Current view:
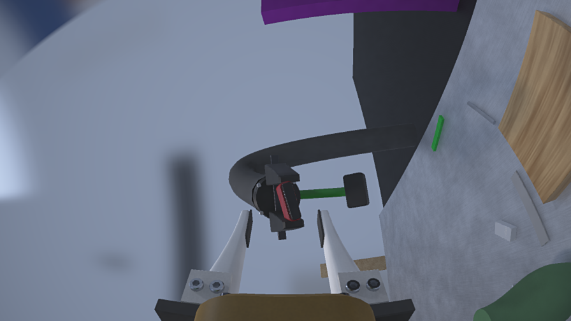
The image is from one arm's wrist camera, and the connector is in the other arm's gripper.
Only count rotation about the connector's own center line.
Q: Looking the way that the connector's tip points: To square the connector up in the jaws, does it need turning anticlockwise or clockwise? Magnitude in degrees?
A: 11 degrees anticlockwise

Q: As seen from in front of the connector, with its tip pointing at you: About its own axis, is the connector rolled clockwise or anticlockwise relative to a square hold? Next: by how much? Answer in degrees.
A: 11 degrees anticlockwise

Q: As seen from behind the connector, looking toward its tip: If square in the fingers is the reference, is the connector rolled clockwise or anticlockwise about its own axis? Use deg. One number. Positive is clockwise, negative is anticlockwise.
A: +11

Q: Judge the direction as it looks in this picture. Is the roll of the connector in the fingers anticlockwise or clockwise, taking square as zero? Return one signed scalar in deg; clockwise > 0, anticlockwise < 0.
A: -11
